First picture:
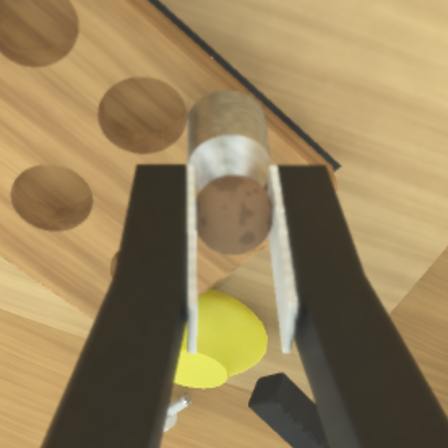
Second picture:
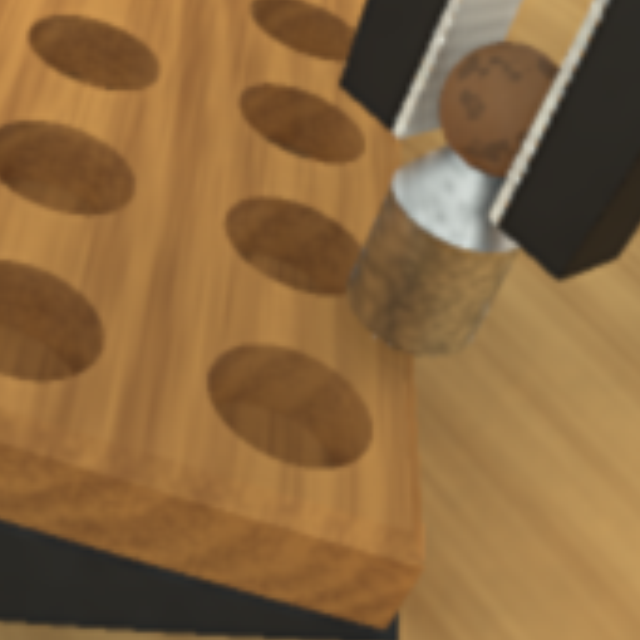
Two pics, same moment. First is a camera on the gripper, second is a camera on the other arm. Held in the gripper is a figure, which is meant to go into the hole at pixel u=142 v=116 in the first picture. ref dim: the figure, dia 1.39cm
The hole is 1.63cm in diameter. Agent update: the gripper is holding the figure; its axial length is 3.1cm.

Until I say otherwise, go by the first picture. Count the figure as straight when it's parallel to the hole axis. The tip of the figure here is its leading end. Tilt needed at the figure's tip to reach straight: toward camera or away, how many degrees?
Away, 4°
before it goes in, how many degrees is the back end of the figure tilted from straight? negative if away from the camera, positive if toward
-4°
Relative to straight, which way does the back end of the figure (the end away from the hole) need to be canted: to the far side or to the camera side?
Camera side
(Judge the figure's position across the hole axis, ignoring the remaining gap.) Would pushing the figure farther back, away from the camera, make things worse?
No
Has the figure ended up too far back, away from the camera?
No
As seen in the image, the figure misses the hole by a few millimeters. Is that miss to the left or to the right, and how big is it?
To the right, 15.0 mm
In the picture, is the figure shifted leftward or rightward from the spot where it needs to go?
It's shifted rightward.
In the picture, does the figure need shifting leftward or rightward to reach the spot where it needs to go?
It needs shifting leftward.
